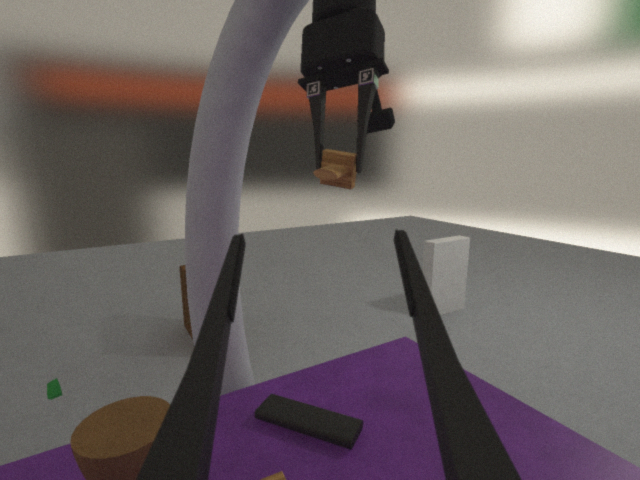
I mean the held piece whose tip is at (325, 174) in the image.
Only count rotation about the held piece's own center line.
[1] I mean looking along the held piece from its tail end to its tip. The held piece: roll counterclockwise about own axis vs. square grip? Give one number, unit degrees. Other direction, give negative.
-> 16.1

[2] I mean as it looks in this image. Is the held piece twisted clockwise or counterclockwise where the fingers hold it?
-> Clockwise

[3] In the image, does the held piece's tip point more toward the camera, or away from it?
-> Toward

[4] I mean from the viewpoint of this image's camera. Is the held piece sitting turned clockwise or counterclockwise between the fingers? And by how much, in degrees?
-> Clockwise, 16.1 deg

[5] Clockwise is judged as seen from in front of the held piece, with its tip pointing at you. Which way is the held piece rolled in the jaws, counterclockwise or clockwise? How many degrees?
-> Clockwise, 16.1 deg
